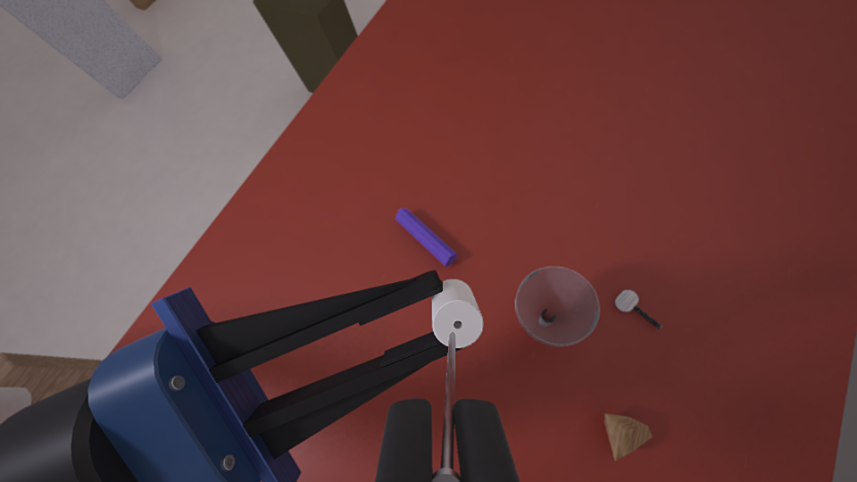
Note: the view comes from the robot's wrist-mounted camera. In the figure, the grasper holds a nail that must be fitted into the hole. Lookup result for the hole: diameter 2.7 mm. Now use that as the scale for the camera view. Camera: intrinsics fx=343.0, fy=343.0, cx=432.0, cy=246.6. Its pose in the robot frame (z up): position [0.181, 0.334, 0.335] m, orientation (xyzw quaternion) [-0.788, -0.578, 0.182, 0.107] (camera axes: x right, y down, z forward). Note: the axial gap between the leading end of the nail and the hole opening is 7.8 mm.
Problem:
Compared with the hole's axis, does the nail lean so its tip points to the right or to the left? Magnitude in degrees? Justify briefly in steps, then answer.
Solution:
Tip at (452, 331)
30 mm back along its center line: (450, 394)
If it were straight, that would be at (463, 395)
The difference has a component of 12.7 px to the left
At about 5.11 px/mm, that's 12.7 / 5.11 = 2.5 mm
Its back end leans asin(2.5 / 30) = 5° that way, so its tip points to the right
Final answer: right, 5°
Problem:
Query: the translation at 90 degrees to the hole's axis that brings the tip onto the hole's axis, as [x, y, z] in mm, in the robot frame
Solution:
[1.5, 1.7, -1.0]
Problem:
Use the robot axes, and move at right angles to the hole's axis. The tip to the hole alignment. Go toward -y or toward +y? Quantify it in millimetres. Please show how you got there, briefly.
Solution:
Move to the right ≈ 1.9 mm, along [0.11, 0.99, -0.07]
Move further from the camera ≈ 1.5 mm, along [0.82, -0.13, -0.55]
y: 1.9 × 0.99 + 1.5 × -0.13 = 1.7 mm
Final answer: +y, 1.7 mm
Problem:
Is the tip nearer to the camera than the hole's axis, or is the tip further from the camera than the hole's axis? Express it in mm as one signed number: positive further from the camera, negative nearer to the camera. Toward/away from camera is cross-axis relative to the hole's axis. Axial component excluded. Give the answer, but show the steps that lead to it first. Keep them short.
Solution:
Tip at (452, 331), hole at (457, 324)
Gap along the axis ≈ 7.8 mm
Pushed straight in, it lands at (450, 321)
Its miss has a component of 4.7 px nearer to the camera
Scale that way ≈ 3.11 px/mm
Offset = 4.7 / 3.11 = 1.5 mm
Final answer: -1.5
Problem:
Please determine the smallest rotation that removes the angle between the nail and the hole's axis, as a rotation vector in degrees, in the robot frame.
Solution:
[-4, 2, 3]
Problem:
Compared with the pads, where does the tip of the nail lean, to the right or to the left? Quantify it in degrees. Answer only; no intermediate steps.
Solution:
right, 5°
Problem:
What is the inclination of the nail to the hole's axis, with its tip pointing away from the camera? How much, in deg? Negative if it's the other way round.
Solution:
1
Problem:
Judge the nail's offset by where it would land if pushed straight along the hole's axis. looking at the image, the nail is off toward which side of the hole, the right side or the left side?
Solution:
the left side
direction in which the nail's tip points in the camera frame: [0.08, -0.16, 0.98]
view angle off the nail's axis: 23°
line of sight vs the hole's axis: 23°
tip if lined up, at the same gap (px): (460, 335)
